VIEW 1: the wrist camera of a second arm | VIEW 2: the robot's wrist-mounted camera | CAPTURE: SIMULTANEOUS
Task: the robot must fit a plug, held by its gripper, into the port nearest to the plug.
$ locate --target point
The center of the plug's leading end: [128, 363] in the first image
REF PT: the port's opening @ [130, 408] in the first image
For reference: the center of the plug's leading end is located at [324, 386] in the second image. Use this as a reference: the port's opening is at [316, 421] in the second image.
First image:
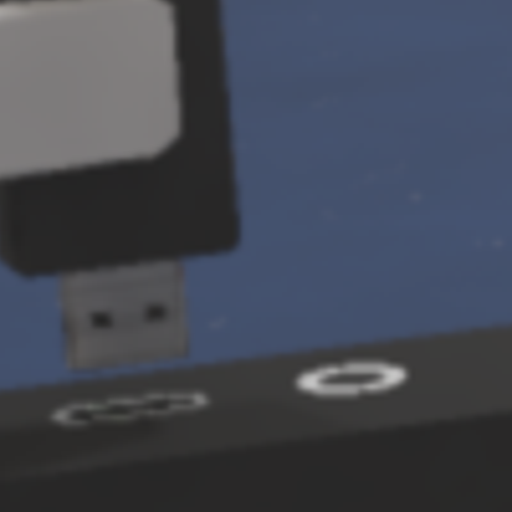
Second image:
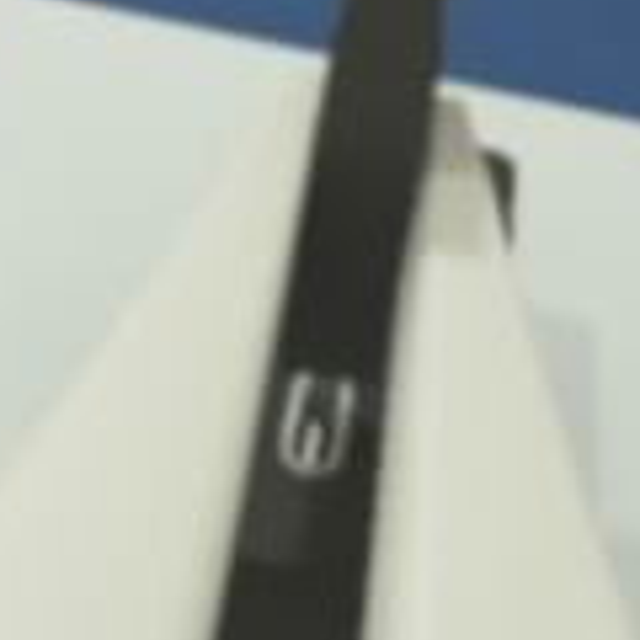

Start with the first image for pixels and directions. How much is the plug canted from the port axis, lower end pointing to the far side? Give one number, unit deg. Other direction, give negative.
-2

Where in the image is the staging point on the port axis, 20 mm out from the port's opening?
[106, 109]

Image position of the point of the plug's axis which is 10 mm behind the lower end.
[115, 212]

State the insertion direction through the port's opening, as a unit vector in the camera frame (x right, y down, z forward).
[0.06, 0.99, 0.15]

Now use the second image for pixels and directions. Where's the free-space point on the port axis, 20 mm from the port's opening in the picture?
[367, 198]

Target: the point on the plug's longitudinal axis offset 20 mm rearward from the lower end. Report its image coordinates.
[365, 159]

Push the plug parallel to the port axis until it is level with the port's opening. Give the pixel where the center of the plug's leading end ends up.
[317, 419]

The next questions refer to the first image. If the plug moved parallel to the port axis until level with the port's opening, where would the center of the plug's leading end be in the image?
[132, 408]
